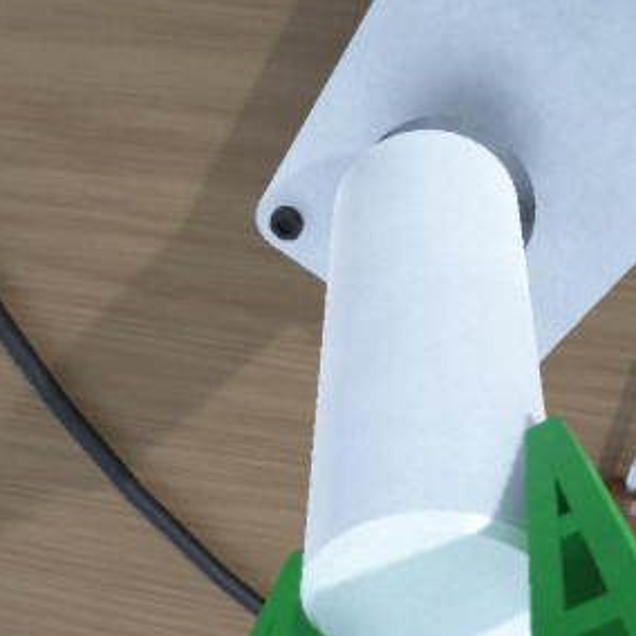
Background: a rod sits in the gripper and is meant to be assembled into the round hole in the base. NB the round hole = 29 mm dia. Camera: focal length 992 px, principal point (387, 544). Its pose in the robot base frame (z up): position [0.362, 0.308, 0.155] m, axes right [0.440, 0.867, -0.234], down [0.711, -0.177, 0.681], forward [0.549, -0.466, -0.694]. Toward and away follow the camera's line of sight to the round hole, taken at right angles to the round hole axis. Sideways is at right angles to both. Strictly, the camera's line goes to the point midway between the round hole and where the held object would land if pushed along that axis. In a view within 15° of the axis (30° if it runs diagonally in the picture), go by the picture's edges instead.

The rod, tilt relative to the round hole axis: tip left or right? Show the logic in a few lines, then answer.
Tip at (425, 213)
50 mm back along its center line: (430, 454)
If it were straight, that would be at (333, 413)
The difference has a component of 106.2 px right
At about 8.8 px/mm, that's 106.2 / 8.8 = 12.1 mm
Its rear end leans asin(12.1 / 50) = 14° that way, so its tip points left
Final answer: left

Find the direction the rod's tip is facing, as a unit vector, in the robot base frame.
[-0.19, -0.15, -0.97]

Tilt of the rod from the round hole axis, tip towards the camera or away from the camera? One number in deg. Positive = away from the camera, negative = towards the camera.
-1

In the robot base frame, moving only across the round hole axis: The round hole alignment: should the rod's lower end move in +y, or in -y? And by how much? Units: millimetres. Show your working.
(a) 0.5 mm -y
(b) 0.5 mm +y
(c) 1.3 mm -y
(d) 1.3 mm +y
Move right ≈ 2.3 mm, along [0.74, 0.67, 0.00]
Move away from the camera ≈ 3.9 mm, along [0.67, -0.74, 0.00]
y: 2.3 × 0.67 + 3.9 × -0.74 = -1.3 mm
Final answer: c

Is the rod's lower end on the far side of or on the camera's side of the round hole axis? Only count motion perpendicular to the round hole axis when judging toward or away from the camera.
camera's side

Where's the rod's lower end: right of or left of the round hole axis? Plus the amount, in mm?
2.3 mm left

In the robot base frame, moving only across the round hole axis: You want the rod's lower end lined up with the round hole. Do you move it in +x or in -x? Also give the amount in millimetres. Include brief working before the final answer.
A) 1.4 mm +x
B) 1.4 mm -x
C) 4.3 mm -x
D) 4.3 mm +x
Move right ≈ 2.3 mm, along [0.74, 0.67, 0.00]
Move away from the camera ≈ 3.9 mm, along [0.67, -0.74, 0.00]
x: 2.3 × 0.74 + 3.9 × 0.67 = 4.3 mm
Final answer: D

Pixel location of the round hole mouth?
(444, 208)

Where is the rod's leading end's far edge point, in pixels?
(396, 278)

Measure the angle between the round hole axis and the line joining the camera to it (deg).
28

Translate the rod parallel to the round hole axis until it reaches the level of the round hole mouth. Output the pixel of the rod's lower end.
(440, 181)

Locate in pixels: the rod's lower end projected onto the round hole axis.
(429, 242)
